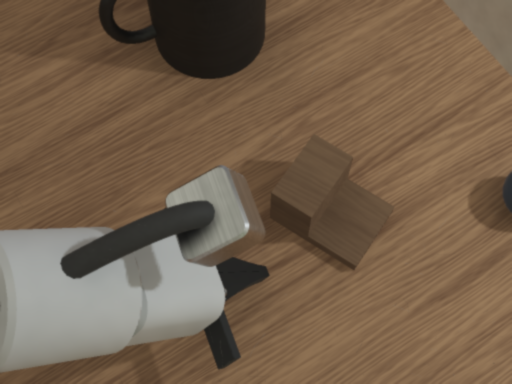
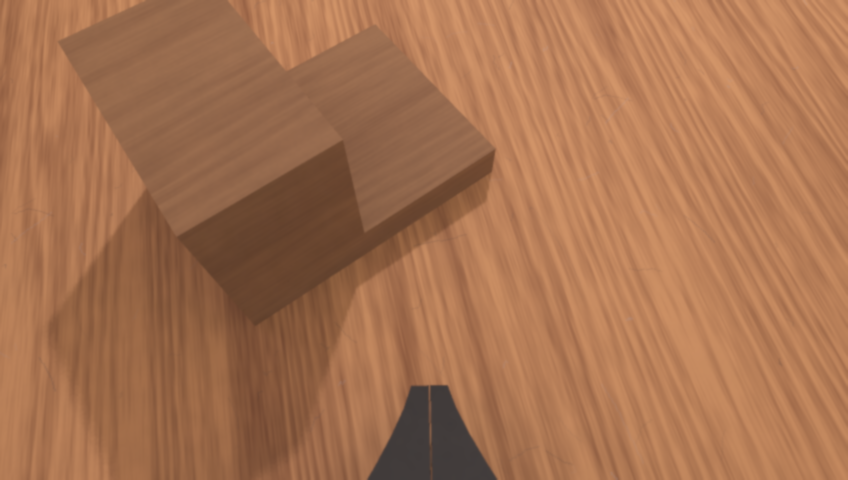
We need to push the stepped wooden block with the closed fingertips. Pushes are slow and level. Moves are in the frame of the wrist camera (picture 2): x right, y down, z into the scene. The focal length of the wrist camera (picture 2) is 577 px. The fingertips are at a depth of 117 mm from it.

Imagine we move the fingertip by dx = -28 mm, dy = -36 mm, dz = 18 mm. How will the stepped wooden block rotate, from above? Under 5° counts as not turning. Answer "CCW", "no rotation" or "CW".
no rotation
